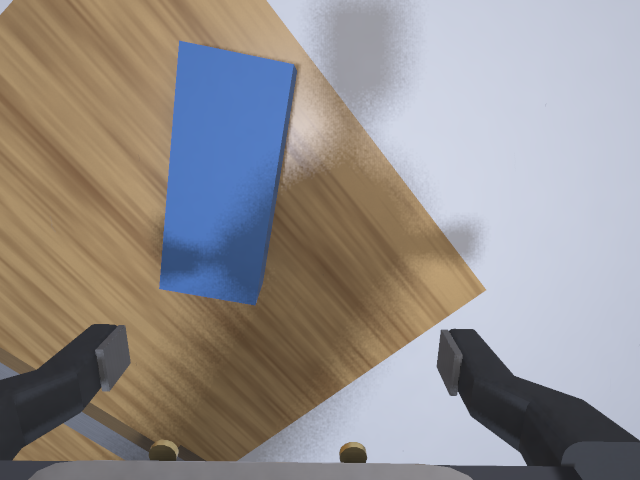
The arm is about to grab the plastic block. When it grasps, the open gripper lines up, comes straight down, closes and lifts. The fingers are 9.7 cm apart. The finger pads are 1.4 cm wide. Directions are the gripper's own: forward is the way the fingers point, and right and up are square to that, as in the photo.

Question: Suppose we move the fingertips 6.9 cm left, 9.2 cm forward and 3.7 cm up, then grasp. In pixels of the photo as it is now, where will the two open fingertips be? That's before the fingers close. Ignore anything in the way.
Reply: (62, 177) and (256, 180)

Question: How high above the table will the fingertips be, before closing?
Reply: 0.8 cm

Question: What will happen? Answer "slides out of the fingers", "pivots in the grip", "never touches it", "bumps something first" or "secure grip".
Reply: bumps something first
